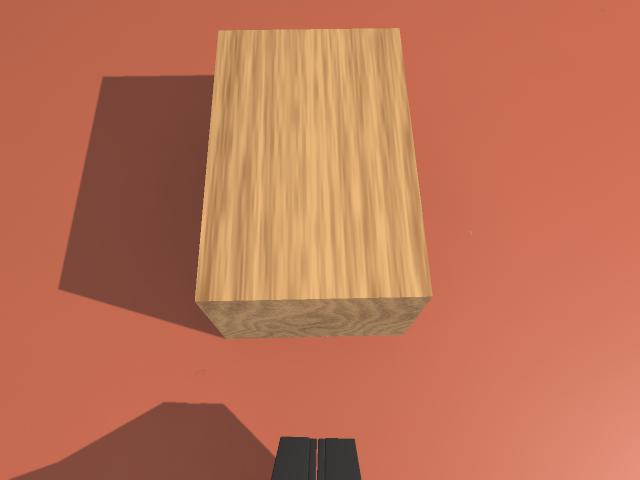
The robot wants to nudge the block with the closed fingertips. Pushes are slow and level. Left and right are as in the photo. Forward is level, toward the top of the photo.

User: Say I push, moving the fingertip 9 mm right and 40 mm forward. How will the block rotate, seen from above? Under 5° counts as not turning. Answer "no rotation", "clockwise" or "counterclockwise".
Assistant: counterclockwise
